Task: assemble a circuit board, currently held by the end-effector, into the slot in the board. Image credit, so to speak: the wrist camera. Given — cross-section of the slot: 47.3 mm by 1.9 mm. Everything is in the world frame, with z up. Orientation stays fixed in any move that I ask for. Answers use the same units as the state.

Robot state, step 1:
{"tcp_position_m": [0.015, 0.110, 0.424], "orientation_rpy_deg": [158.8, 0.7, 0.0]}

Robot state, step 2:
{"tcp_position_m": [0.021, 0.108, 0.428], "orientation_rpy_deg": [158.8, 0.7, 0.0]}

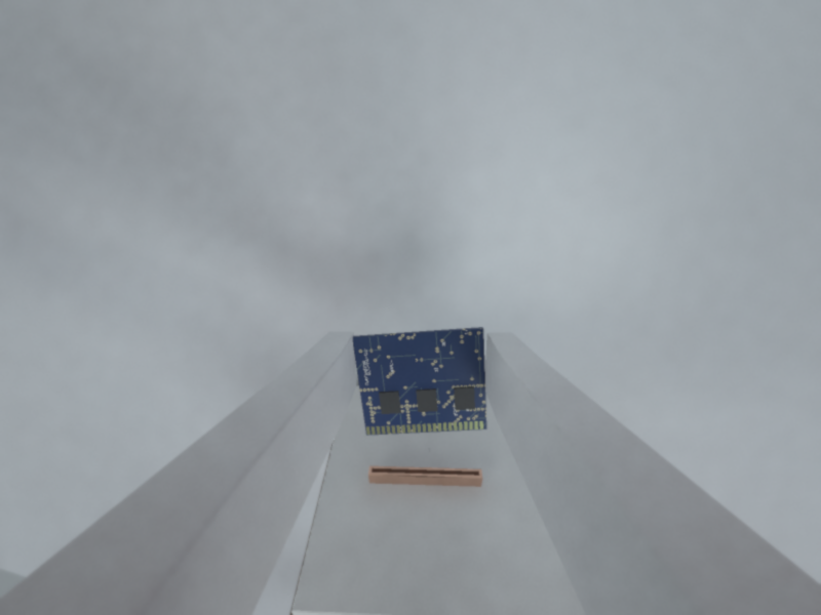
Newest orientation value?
[158.8, 0.7, 0.0]
